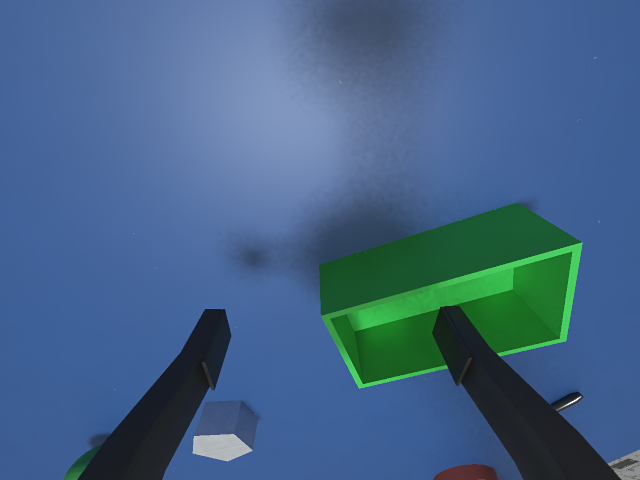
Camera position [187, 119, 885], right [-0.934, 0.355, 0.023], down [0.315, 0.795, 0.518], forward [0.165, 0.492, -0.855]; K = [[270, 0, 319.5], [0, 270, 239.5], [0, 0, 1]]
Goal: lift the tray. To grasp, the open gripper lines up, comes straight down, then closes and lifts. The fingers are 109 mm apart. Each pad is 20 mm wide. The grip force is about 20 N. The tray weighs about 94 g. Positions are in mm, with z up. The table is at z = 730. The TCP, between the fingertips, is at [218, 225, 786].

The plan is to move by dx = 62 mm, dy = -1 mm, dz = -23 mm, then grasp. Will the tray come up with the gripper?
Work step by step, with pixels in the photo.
Open fingertips: [150, 318] and [323, 316]
Their height above the table: 33 mm
Way in: a finger hits the tray at [327, 323].
Answer: No

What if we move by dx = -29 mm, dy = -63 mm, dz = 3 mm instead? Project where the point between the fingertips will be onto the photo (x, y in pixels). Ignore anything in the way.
[351, 200]

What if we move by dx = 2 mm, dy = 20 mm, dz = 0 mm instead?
[342, 345]

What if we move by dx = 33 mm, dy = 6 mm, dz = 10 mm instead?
[278, 359]

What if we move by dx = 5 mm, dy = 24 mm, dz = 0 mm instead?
[338, 350]
